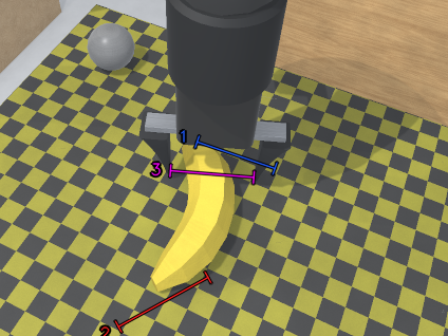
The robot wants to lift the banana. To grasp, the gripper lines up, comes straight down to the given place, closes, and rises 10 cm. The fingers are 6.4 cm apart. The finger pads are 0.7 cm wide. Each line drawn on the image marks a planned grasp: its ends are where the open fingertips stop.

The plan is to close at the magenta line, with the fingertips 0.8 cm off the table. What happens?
It's held firmly, and lifts cleanly.
